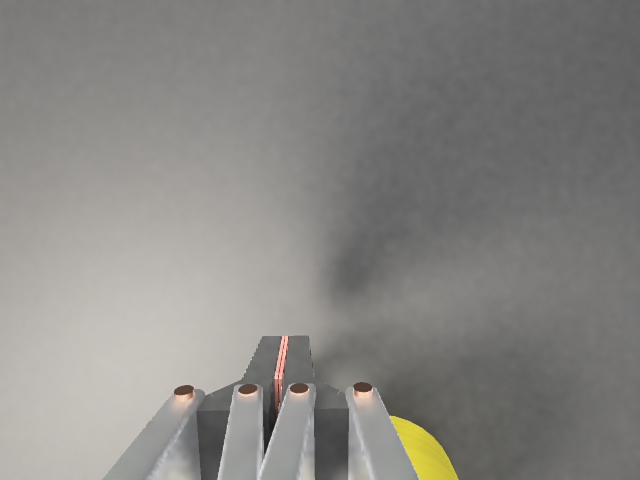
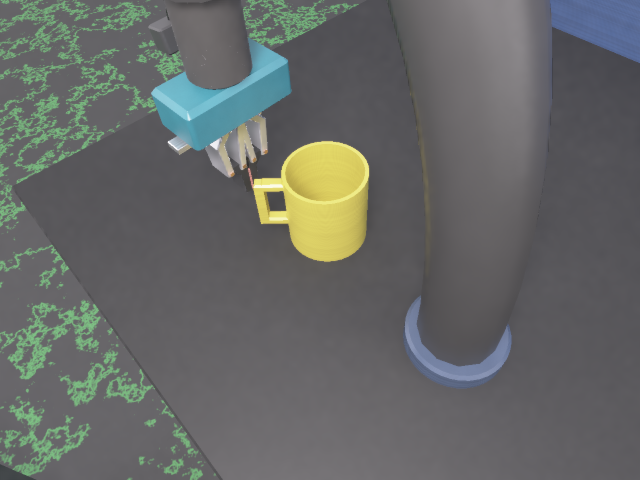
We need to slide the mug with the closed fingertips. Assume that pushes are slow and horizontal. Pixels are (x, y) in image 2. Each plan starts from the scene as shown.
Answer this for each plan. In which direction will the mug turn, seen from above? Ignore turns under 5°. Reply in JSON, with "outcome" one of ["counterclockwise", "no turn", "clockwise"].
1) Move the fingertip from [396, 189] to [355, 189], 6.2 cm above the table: {"outcome": "no turn"}
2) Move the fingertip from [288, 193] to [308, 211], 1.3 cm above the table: {"outcome": "no turn"}
